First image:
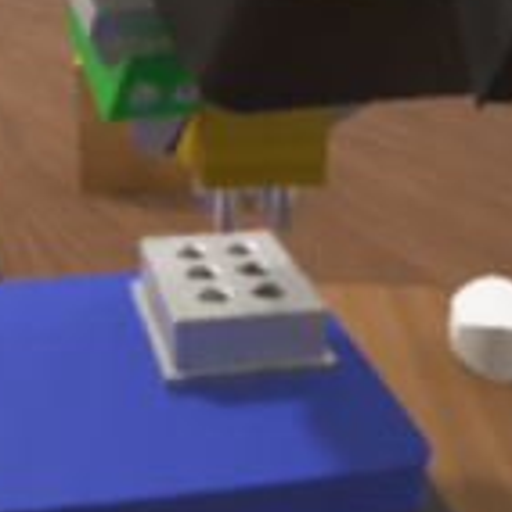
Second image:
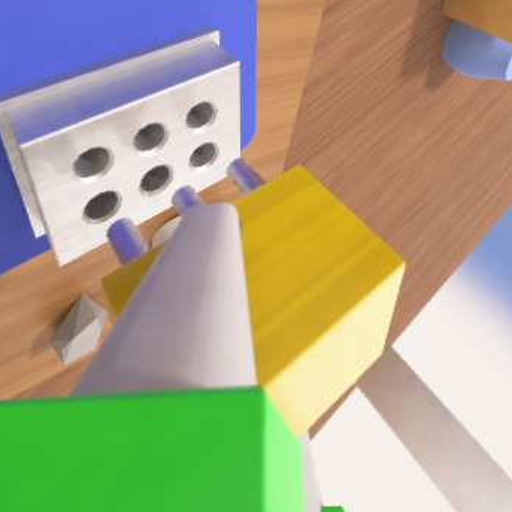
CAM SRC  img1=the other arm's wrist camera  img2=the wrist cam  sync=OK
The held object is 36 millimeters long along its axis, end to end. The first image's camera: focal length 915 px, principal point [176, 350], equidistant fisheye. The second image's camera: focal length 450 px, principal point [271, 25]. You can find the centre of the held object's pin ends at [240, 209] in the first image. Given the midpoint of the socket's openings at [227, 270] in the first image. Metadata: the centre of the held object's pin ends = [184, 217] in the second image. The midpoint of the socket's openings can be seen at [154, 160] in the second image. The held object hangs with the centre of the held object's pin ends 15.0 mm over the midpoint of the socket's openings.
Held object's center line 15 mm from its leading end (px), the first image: [242, 144]
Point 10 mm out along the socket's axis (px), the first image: [228, 229]
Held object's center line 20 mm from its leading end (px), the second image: [243, 301]
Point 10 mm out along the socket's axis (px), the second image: [175, 190]
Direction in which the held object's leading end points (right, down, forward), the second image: [-0.61, -0.39, 0.69]
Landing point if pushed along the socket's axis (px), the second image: [151, 170]
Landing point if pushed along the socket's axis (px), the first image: [238, 271]
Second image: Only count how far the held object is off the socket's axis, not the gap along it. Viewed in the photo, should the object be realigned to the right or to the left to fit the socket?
Right
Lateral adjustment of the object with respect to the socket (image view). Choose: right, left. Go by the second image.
Right
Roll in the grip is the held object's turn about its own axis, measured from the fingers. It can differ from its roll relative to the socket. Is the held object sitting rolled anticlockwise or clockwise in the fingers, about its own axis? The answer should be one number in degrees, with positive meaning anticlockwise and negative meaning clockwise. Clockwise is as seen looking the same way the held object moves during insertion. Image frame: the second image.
-16
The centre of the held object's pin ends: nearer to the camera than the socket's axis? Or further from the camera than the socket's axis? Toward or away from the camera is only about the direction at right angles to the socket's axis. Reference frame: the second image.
Further
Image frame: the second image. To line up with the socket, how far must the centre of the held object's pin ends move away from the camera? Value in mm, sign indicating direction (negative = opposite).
-2.0
